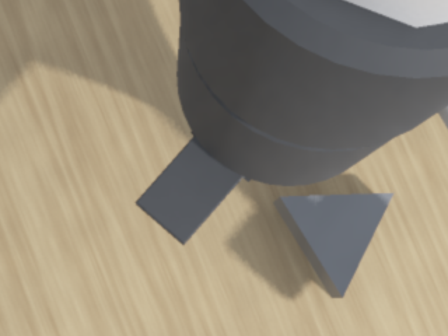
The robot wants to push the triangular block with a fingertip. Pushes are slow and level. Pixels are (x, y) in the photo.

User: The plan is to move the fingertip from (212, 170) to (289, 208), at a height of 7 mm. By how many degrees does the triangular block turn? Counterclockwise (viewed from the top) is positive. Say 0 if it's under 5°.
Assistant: 0
